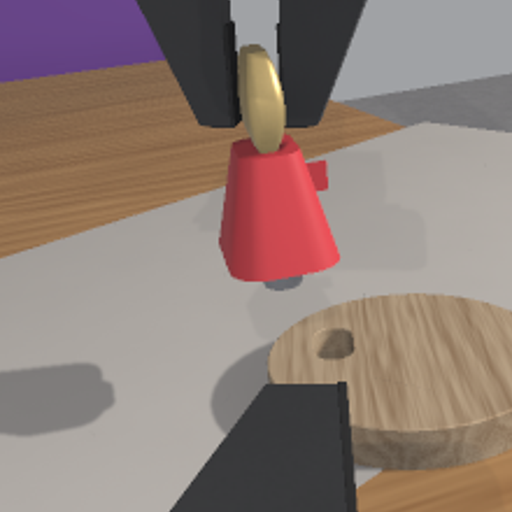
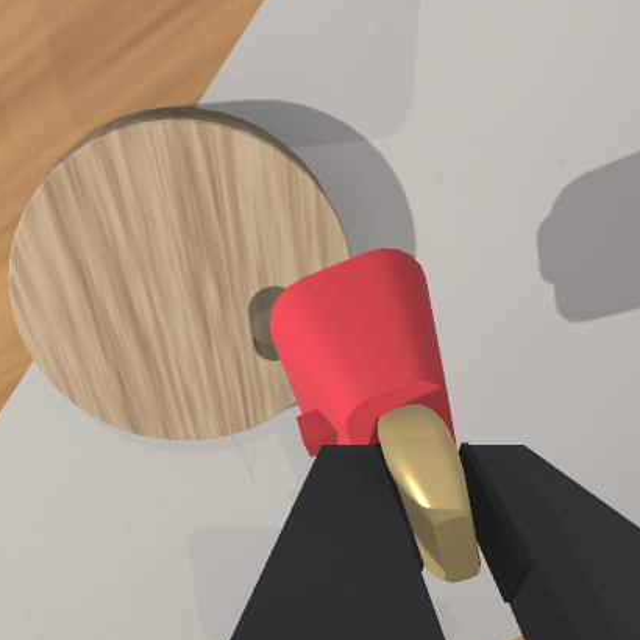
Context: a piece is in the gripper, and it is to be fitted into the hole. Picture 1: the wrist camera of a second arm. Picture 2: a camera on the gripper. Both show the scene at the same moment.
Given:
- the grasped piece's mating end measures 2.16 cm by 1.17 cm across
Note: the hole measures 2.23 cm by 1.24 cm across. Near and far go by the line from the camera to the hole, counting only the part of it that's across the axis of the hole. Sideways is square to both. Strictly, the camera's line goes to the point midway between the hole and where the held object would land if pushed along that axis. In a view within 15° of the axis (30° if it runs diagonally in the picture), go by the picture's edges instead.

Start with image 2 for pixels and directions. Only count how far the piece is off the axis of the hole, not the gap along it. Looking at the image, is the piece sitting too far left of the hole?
No
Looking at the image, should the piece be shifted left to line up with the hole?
Yes
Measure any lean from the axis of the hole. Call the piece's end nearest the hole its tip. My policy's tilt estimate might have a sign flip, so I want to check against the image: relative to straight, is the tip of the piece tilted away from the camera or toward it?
The tip is tilted away from the camera.
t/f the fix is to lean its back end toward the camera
false
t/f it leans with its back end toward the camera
true
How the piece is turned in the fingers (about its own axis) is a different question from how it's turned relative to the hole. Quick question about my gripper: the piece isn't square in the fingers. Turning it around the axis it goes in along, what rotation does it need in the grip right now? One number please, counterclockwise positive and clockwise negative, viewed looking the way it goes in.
-22°
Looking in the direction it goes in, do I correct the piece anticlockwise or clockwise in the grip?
clockwise
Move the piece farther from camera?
Yes
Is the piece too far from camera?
No
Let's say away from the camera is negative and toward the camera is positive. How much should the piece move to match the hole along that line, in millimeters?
-6.7 mm
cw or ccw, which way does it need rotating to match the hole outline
cw
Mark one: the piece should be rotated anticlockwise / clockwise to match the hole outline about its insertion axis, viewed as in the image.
clockwise
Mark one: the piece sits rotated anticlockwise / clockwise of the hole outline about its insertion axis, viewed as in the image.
anticlockwise
